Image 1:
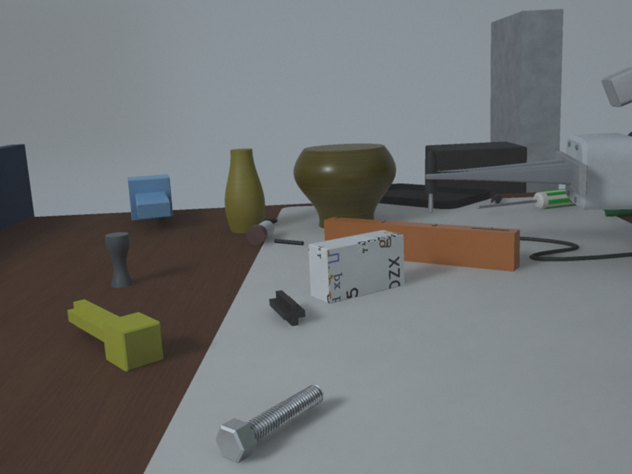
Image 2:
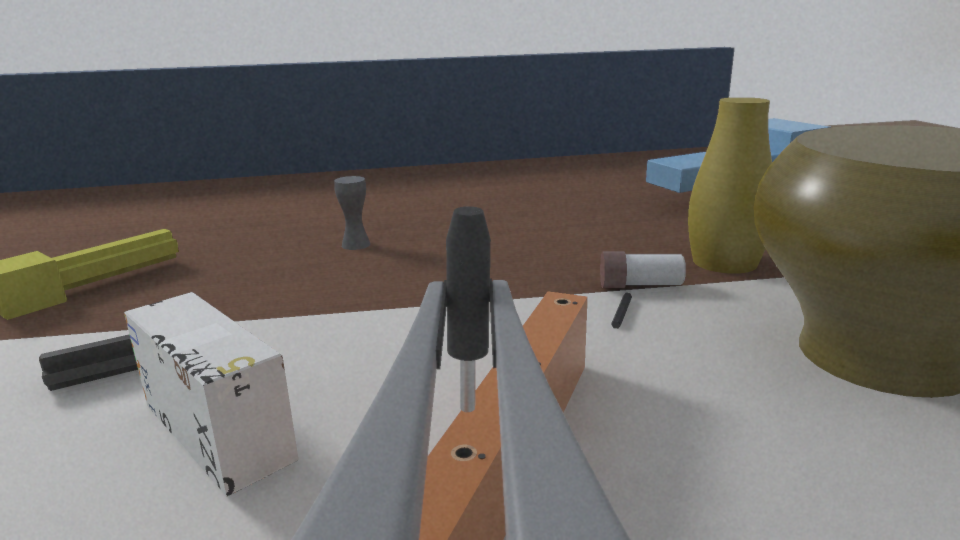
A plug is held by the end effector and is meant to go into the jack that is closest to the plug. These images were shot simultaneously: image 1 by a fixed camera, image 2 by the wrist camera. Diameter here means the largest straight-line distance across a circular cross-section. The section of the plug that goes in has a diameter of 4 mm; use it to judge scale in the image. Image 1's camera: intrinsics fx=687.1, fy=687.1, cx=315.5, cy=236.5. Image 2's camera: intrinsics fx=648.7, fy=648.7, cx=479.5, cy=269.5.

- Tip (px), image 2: (467, 409)
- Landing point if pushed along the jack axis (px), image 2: (468, 445)
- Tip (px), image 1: (430, 212)
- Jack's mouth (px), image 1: (434, 225)
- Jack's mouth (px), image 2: (463, 452)
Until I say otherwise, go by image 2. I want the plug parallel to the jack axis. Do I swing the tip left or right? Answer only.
Right
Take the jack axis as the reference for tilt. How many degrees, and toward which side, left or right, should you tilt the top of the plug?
2 degrees, left
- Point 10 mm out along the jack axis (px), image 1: (434, 214)
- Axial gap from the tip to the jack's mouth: 12 mm
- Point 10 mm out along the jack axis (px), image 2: (462, 421)
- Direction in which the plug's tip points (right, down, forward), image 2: [-0.01, 0.92, 0.39]
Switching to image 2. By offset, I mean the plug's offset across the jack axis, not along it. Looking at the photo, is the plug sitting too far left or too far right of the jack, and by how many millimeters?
Too far right, 1 mm
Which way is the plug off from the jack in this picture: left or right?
right
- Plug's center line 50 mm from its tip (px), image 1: (431, 157)
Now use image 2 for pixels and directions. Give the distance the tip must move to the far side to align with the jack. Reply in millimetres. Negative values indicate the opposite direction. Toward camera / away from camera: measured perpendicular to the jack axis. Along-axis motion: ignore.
-3
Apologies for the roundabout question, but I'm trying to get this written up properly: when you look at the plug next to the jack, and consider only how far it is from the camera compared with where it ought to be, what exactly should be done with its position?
Move it closer to the camera
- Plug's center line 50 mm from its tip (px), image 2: (468, 231)
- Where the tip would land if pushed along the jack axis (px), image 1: (430, 225)
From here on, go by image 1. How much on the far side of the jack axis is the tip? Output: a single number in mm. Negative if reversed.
1
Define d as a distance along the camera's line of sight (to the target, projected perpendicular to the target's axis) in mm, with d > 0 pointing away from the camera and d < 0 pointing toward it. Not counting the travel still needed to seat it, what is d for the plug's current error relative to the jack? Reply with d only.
1
